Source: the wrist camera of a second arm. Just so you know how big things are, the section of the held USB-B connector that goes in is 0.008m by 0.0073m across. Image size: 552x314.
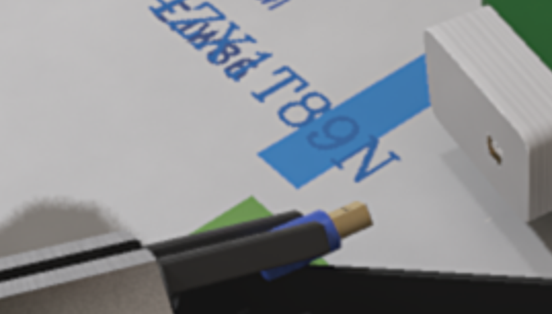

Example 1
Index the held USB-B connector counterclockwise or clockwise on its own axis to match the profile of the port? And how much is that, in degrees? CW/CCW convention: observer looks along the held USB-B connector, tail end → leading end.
Unclear from this view: probably between 58° clockwise and 23° clockwise. A closer look or another angle would help.
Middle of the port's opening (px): (494, 151)
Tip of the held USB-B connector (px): (366, 213)
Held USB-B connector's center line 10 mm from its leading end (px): (337, 225)
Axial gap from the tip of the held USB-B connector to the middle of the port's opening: 45 mm
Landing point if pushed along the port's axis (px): (491, 157)
